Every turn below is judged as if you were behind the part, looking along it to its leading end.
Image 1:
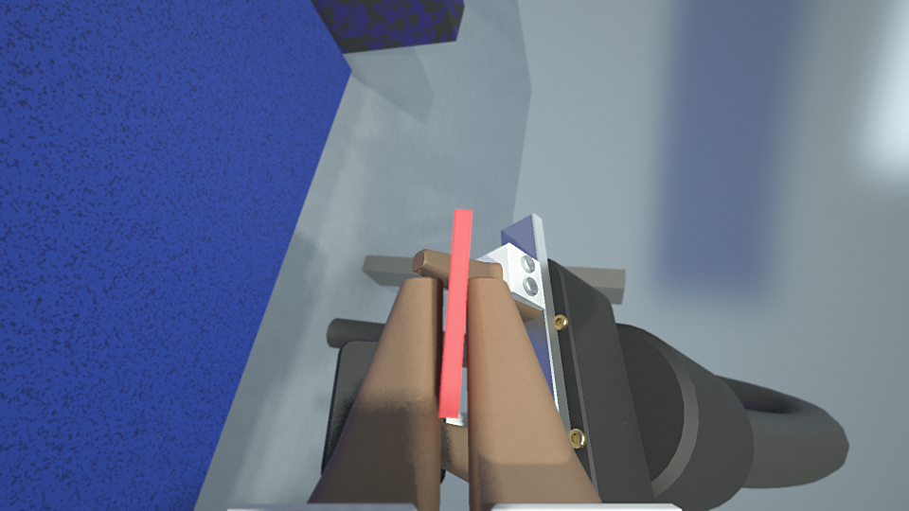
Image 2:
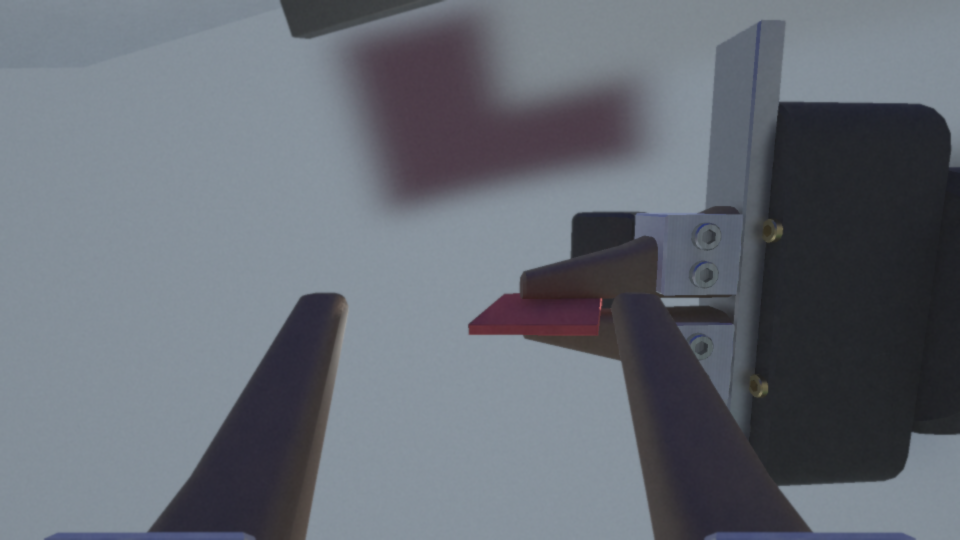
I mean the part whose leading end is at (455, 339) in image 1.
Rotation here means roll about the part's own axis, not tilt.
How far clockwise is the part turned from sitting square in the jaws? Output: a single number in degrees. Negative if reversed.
4
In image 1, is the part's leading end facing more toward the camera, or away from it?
Away
